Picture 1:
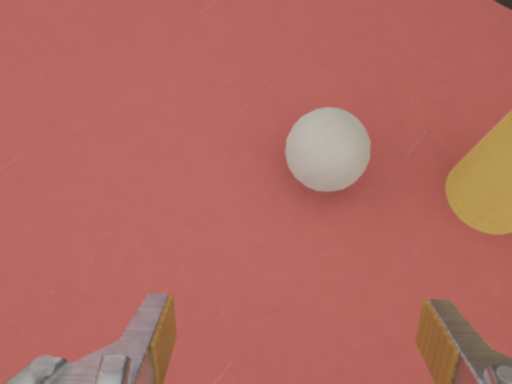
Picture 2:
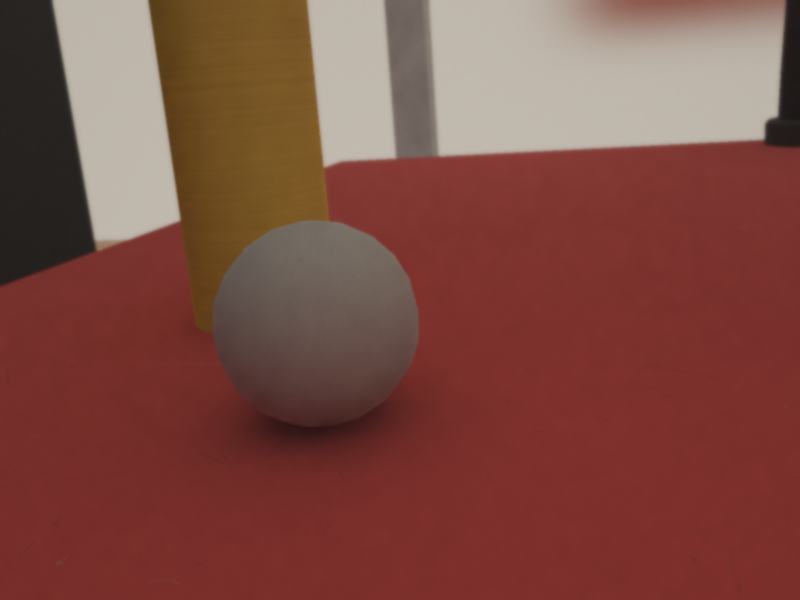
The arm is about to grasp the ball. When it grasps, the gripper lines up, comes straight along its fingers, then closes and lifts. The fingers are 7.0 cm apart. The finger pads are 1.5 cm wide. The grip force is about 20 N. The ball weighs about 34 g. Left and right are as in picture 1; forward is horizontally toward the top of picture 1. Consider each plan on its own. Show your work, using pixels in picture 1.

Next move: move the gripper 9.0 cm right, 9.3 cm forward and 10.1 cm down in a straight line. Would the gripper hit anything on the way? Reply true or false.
Path of the gripper's tip: (296, 318) to (423, 176)
Height above the table: 10.4 cm to 0.2 cm
After 11.7 cm, a finger hits the cylinder at (488, 187).
Answer: true

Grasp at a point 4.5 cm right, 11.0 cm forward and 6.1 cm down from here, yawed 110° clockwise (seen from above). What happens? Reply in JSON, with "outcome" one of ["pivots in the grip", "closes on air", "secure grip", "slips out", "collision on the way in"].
Open fingertips: (344, 170) and (378, 68)
Their height above the table: 4.2 cm
Way in: clear.
The fingers overlap it by 1.5 cm from their tips.
They meet a corner or a slope.
That's too steep for friction to hold.
Answer: {"outcome": "slips out"}

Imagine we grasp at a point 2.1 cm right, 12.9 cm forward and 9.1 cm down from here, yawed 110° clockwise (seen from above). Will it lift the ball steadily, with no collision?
Open fingertips: (291, 164) and (326, 76)
Their height above the table: 1.2 cm
Way in: a finger hits the ball at (287, 152).
Answer: No.
